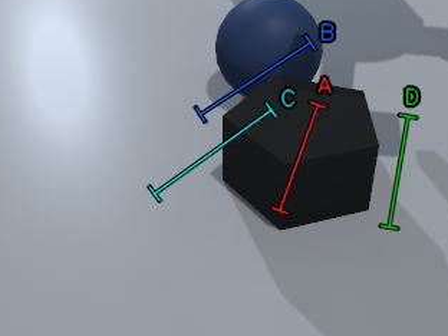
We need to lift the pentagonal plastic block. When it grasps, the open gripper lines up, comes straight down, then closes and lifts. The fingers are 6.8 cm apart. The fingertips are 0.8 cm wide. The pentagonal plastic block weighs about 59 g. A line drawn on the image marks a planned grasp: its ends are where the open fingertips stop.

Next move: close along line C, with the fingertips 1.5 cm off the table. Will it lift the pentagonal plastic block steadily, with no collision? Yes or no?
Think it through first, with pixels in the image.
Open fingertips: (154, 193) and (271, 110)
Way in: a finger hits the pentagonal plastic block at (280, 81).
Answer: No
